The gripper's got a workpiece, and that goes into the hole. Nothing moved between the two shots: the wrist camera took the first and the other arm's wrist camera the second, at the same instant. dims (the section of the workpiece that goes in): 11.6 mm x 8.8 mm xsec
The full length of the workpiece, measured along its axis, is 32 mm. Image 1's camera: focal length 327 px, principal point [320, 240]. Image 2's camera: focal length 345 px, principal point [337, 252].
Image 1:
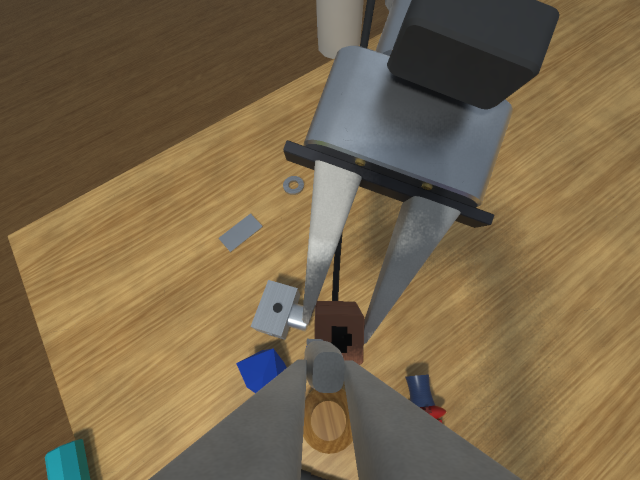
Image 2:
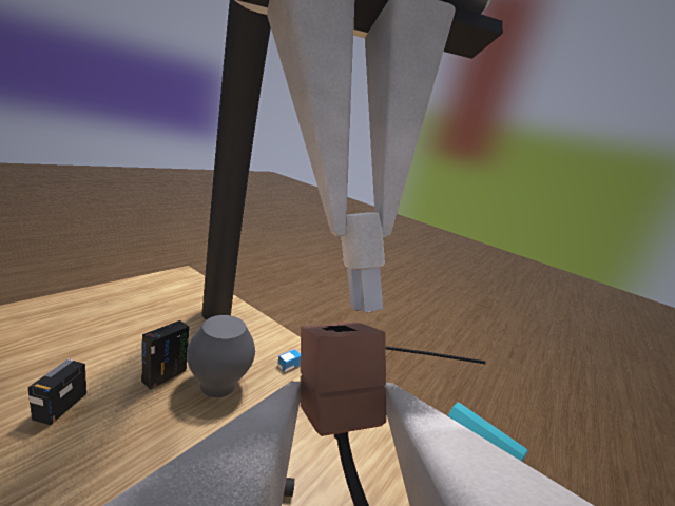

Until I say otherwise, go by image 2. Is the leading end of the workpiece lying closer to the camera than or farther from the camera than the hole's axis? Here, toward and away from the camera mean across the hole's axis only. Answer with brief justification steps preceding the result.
Image 2: tip at [367, 306], hole at [340, 328]
Image 1: tip at [313, 352], hole at [339, 339]
Let g be the gap along the axis, d the offset away from image 2's camera, and s the offset to the right in image 2
s ≈ 9.3 mm
In image 2 it looks 7.5 mm out along the axis: 0.99 g + 0.16 d - 0.01 s = 7.5
In image 1 it looks 3.1 mm out along the axis: 0.33 g + 0.77 d - 0.54 s = 3.1
Solving: g = 6.4 mm, d = 7.8 mm
=> Farther
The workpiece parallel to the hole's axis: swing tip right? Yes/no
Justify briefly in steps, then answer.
Tip at [367, 306]
30 mm back along its center line: [360, 221]
If it were straight, that would be at [367, 221]
The difference has a component of 7.7 px left
At about 2.89 px/mm, that's 7.7 / 2.89 = 2.7 mm
Its tail end leans asin(2.7 / 30) = 5° that way, so its tip points right
=> No
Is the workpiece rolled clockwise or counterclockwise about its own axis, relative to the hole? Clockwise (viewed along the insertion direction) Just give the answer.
Clockwise
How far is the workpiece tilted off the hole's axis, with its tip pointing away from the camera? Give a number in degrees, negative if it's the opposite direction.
13
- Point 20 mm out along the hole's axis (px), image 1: [342, 356]
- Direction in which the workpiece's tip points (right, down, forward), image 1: [-0.18, 0.13, 0.97]
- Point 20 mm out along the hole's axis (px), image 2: [340, 267]
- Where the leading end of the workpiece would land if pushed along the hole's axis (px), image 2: [367, 324]
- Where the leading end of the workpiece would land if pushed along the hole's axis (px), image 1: [313, 347]
